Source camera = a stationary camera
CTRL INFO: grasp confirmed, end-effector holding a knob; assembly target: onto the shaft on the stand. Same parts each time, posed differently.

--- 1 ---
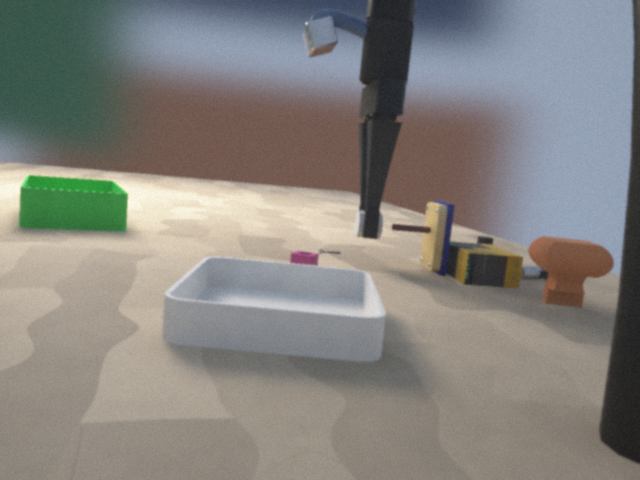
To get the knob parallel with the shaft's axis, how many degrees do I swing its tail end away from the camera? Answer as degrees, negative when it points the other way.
0
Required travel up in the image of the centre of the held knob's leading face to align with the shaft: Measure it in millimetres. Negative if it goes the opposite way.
0.0
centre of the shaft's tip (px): (392, 226)
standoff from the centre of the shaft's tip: 11.3 mm

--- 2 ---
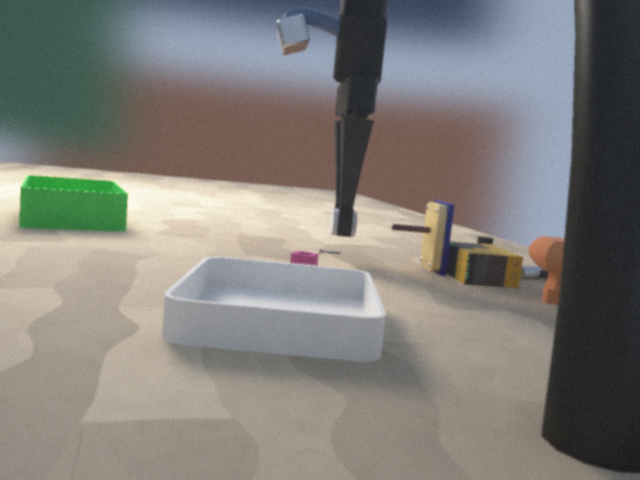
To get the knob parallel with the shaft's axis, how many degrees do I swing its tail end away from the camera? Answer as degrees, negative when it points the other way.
0
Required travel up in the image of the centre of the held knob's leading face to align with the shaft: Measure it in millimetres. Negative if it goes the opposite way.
+0.3
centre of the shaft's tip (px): (392, 226)
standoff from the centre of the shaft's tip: 35.2 mm

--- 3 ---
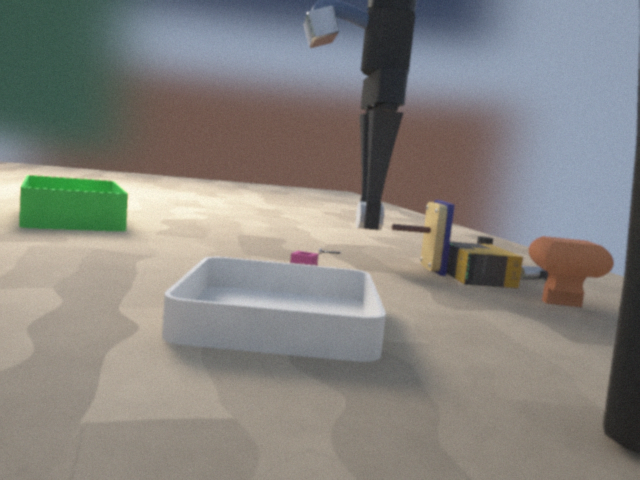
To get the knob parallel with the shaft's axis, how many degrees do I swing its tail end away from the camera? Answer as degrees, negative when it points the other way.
0
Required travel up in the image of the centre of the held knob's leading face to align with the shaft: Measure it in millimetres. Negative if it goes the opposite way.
-8.2
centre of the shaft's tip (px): (392, 226)
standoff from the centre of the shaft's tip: 11.2 mm
